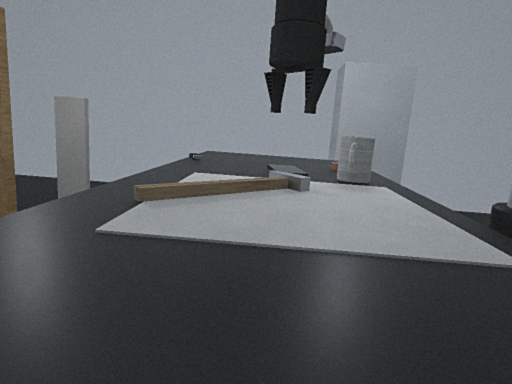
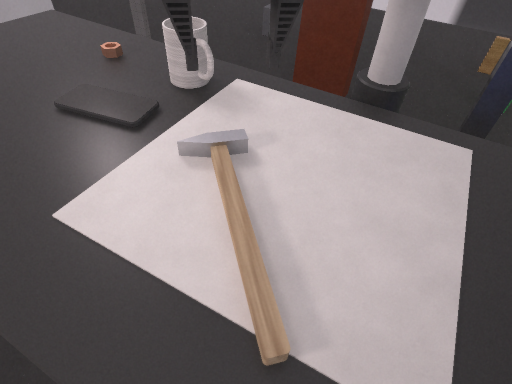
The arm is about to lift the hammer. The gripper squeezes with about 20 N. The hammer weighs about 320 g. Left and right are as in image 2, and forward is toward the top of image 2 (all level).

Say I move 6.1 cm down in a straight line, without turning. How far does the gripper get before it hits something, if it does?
All the way
